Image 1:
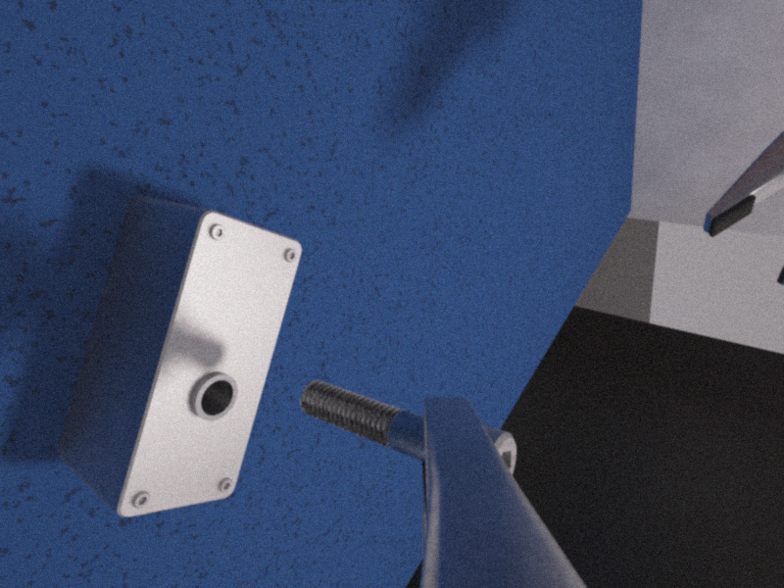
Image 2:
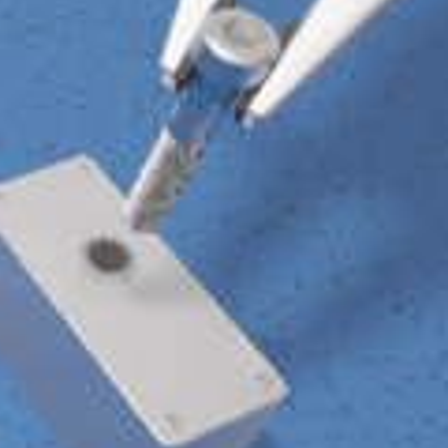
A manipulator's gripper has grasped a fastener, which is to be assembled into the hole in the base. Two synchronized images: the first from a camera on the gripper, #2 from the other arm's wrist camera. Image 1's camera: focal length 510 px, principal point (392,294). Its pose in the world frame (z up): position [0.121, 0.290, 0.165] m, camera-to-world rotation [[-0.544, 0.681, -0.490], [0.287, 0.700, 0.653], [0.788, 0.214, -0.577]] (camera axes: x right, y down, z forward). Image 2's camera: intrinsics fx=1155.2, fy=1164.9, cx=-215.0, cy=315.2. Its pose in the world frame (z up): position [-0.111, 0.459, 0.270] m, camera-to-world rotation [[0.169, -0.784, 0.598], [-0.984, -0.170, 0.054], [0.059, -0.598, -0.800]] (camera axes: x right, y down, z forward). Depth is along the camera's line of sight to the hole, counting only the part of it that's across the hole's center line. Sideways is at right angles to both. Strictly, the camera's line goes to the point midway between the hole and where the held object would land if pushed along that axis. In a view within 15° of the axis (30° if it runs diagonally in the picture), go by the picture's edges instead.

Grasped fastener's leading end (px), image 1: (312,396)
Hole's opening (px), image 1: (217,397)
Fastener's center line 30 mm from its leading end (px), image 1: (399,429)
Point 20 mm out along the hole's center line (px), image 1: (260,421)
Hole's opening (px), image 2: (108,256)
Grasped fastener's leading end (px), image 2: (140,219)
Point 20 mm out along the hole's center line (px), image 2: (130,203)
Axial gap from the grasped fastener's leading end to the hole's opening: 29 mm
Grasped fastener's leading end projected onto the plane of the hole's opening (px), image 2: (105,294)
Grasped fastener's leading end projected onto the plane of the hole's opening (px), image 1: (248,366)
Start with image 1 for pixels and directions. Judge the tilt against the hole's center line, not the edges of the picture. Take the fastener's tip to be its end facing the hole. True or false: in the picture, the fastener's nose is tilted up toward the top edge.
False
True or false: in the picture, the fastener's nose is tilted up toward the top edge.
False
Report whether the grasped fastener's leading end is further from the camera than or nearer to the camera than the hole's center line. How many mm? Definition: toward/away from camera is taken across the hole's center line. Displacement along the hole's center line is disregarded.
Further, 4 mm
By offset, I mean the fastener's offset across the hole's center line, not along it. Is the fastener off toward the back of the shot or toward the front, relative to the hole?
Toward the back
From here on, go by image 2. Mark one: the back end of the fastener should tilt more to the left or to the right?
left
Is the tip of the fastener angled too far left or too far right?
Too far left
